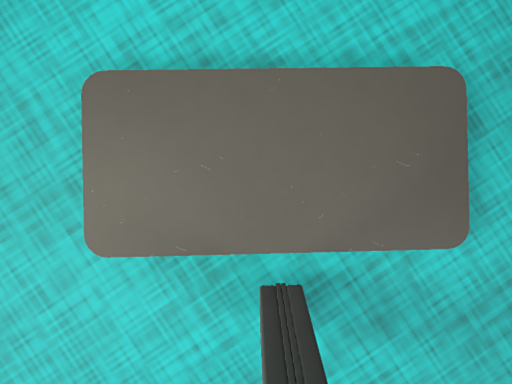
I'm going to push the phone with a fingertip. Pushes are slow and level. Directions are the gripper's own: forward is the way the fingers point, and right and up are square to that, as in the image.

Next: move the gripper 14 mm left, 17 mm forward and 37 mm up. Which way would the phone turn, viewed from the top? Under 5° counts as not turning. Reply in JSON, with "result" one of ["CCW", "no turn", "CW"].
{"result": "CW"}

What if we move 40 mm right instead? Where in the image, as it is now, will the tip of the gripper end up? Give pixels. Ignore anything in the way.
(378, 299)
